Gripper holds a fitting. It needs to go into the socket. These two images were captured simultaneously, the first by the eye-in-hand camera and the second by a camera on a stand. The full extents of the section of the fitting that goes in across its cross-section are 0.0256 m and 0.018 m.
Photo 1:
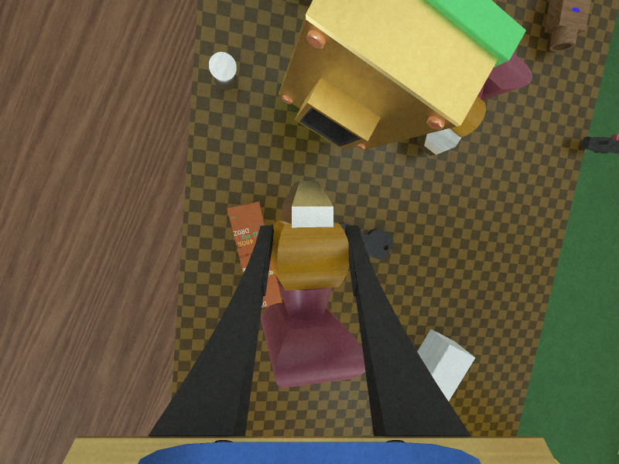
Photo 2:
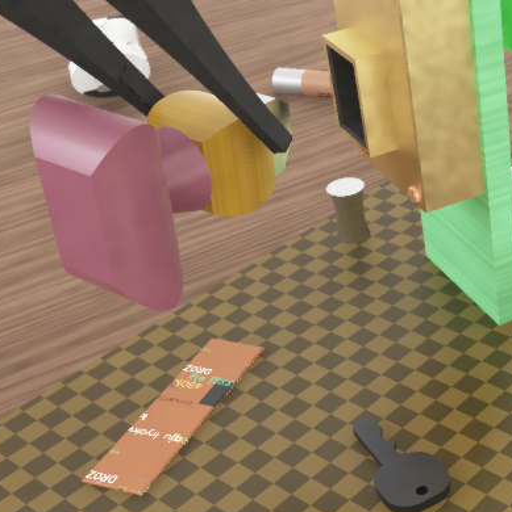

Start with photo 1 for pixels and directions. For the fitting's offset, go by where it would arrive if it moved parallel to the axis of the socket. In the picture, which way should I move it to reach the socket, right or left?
left
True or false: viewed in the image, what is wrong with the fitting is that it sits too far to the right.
True
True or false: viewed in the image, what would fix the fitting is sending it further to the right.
False
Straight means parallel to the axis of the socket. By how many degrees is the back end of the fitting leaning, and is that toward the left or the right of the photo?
29°, toward the right.
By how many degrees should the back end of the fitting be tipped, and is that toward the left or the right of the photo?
29°, toward the left.
